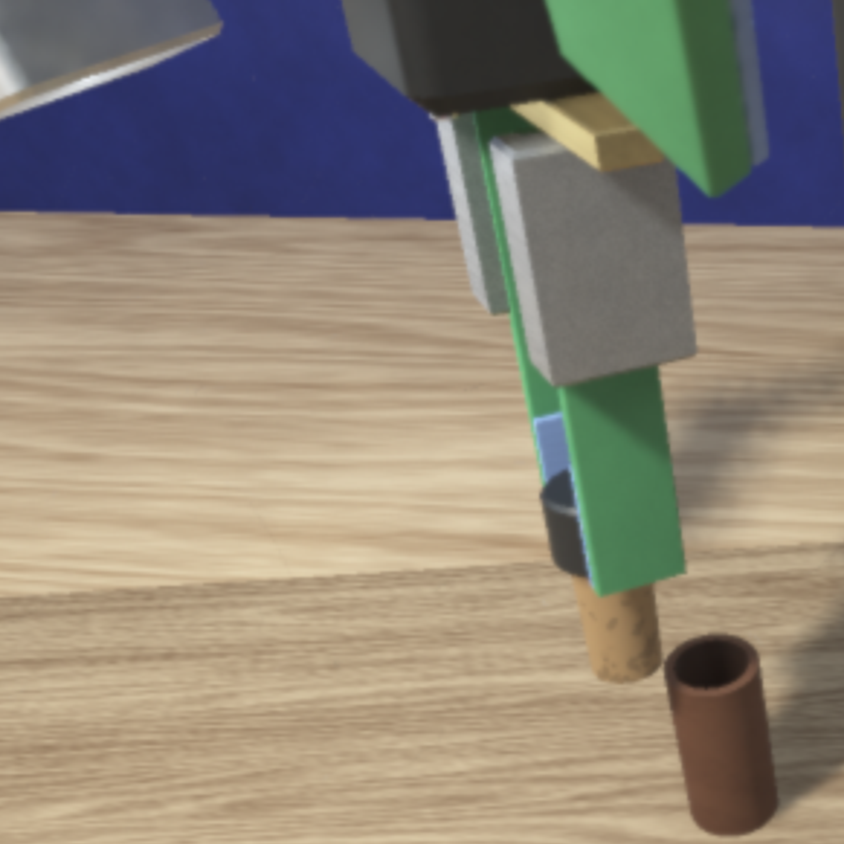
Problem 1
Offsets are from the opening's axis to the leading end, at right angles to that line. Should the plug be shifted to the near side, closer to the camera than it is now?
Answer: No

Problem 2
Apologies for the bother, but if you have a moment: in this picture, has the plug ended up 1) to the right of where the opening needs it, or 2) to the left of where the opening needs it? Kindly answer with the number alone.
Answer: 2

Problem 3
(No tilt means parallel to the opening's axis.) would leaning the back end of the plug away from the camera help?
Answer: no

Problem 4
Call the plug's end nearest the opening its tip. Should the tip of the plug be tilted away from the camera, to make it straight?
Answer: Yes
